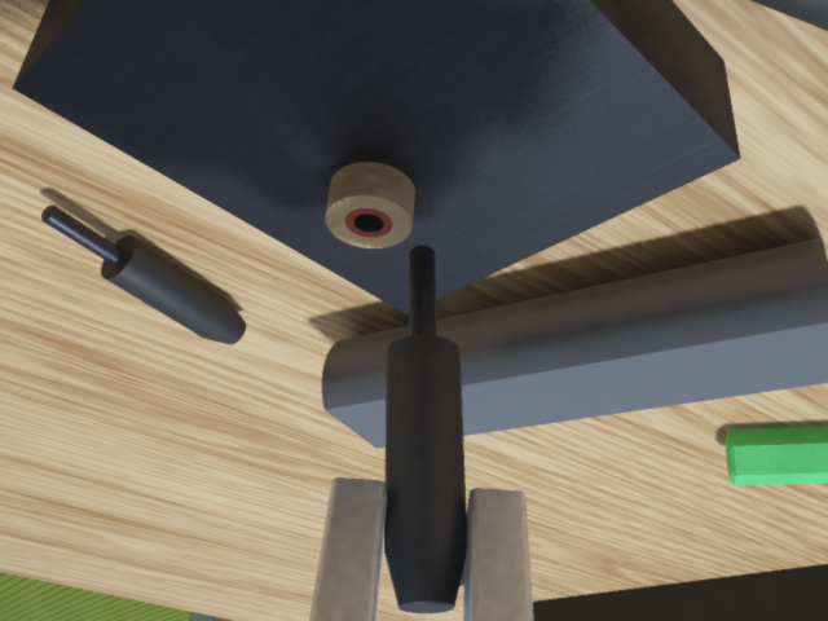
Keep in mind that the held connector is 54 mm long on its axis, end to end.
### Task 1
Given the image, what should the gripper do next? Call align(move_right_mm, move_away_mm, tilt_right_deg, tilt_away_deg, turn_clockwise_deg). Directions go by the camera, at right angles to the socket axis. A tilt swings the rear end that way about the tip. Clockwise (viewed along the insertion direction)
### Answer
align(-8.6, -2.4, -4, 0, 0)
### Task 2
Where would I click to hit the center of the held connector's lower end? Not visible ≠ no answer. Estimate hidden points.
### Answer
(422, 250)
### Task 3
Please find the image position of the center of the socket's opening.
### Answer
(368, 223)
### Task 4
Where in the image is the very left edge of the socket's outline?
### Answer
(353, 221)
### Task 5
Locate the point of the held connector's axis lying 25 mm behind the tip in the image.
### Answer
(423, 396)
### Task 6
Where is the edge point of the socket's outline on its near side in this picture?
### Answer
(369, 213)
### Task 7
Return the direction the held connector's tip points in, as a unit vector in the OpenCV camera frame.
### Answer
[-0.01, -0.86, 0.52]
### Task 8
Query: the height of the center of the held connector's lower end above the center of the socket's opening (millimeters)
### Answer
2.4
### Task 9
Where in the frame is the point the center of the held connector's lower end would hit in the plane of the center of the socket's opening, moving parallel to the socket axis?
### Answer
(422, 237)
